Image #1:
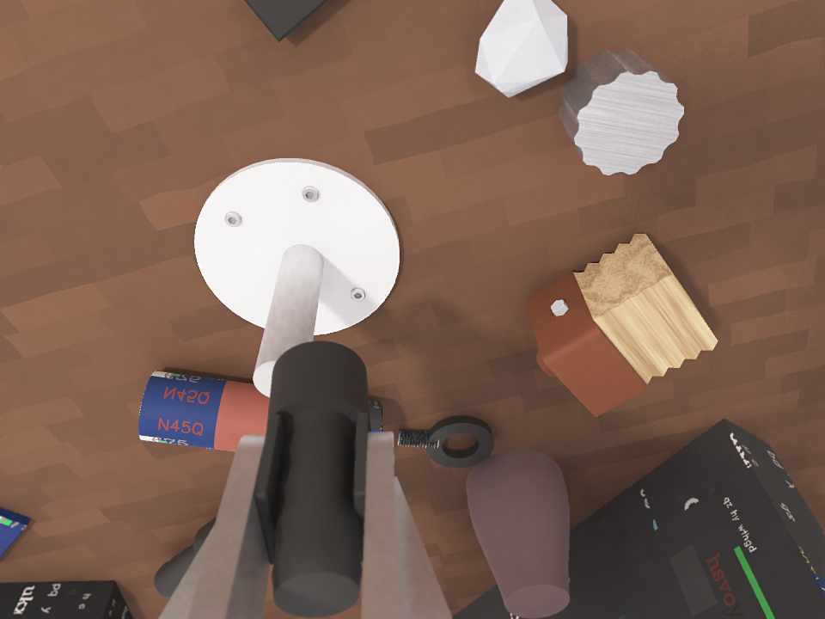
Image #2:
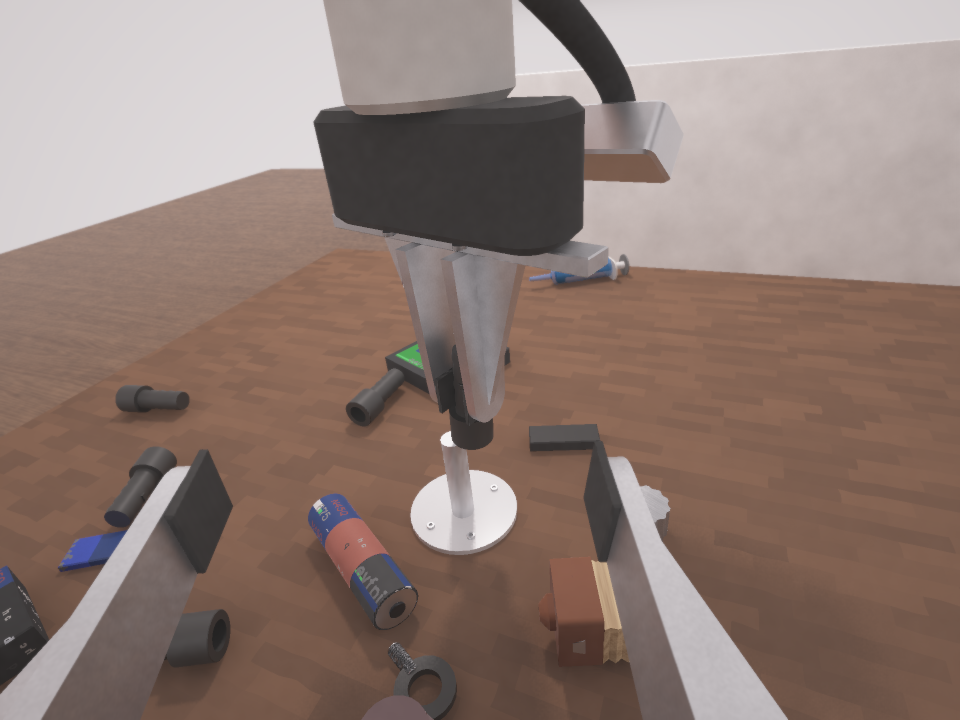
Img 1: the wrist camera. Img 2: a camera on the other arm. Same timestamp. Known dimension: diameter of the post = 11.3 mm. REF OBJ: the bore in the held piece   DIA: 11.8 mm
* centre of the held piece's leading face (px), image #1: x=319, y=375
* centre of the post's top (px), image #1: x=280, y=380
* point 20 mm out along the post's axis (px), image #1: x=266, y=454
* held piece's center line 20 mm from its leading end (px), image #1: x=318, y=451
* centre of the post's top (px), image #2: x=452, y=438
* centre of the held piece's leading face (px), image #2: x=472, y=435
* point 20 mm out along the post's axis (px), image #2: x=447, y=403
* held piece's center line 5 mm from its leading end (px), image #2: x=471, y=427
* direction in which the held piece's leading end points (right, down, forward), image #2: [0.03, 0.83, 0.55]
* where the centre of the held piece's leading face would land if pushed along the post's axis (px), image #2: x=473, y=441
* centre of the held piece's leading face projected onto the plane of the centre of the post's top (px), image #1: x=321, y=365

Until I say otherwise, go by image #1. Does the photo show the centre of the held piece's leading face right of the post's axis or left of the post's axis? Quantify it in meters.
0.0080 m right

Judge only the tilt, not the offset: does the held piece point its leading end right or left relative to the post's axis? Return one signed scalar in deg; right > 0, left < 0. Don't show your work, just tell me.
-4

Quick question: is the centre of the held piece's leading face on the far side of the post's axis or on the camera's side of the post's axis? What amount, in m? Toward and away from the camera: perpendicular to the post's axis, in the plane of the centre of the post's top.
0.0058 m to the camera's side

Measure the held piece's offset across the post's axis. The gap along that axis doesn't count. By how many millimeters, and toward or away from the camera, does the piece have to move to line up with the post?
5.8 mm away from the camera.
